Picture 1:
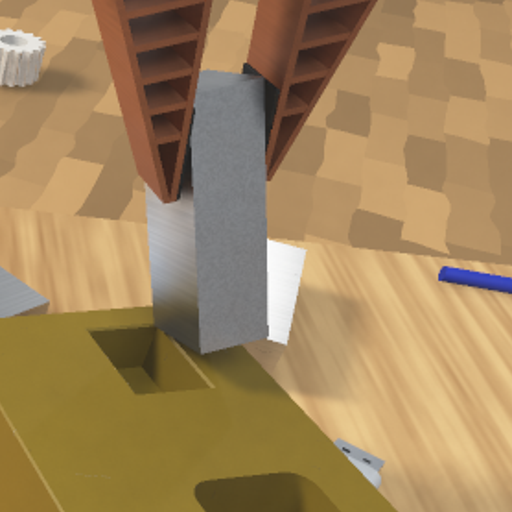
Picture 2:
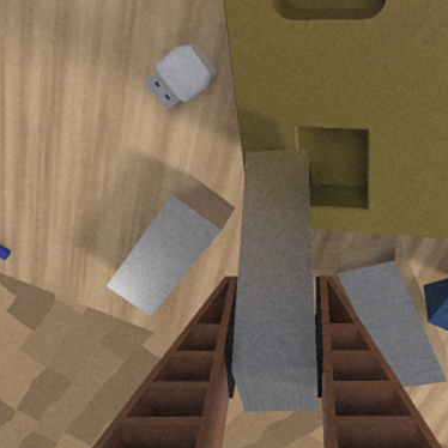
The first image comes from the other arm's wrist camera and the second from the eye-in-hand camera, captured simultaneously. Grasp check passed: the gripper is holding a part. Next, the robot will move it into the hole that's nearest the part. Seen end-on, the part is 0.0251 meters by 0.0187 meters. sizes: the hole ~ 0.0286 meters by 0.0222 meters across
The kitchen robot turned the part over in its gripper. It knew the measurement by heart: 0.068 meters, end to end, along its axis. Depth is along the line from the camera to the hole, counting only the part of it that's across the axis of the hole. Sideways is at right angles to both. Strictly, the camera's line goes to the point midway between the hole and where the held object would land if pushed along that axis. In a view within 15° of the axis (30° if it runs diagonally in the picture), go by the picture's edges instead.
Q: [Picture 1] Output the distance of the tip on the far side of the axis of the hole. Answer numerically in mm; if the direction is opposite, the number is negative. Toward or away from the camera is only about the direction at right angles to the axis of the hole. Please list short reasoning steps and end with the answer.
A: Picture 1: tip at [208, 331], hole at [148, 357]
Picture 2: tip at [279, 178], hole at [333, 170]
Let g be the gap along the axis, d the offset away from picture 1's camera, and s the offset to the right in picture 1
s ≈ 11.8 mm
In picture 1 it looks 11.9 mm out along the axis: 0.83 g + 0.55 d - 0.01 s = 11.9
In picture 2 it looks 8.5 mm out along the axis: 0.48 g + 0.81 d - 0.33 s = 8.5
Solving: g = 7.1 mm, d = 11.1 mm
=> 11.1

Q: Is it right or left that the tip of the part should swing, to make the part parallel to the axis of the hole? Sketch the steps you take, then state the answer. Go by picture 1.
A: Tip at [208, 331]
50 mm back along its center line: [201, 154]
If it were straight, that would be at [281, 168]
The difference has a component of 80.2 px left
At about 4.3 px/mm, that's 80.2 / 4.3 = 18.7 mm
Its tail end leans asin(18.7 / 50) = 22° that way, so its tip points right
=> left

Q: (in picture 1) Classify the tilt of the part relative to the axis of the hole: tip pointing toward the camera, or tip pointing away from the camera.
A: toward

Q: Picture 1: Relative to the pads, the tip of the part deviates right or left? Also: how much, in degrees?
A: right, 1 degree

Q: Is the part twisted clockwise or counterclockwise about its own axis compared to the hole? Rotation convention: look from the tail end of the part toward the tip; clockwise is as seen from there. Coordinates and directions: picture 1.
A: clockwise

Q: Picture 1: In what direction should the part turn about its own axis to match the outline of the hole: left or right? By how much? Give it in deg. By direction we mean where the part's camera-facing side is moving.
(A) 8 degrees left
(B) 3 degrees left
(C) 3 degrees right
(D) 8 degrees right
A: C

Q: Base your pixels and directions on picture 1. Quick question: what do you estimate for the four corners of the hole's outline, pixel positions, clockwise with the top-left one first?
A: [88, 329], [158, 324], [211, 386], [136, 393]

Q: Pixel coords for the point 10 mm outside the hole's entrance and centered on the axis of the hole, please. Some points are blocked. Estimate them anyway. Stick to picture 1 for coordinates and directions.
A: [159, 328]

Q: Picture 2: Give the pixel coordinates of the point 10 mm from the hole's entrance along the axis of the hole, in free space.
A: [327, 184]

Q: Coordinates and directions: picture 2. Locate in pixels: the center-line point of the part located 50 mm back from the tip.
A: [278, 320]

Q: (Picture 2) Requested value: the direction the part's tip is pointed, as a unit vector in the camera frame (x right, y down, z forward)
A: [-0.02, -0.75, 0.67]

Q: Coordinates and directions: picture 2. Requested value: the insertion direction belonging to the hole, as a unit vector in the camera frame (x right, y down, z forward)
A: [0.21, -0.48, 0.85]

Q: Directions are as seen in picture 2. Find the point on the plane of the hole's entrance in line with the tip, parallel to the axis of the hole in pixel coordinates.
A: [285, 168]

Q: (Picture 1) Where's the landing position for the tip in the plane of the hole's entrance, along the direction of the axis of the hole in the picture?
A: [199, 351]
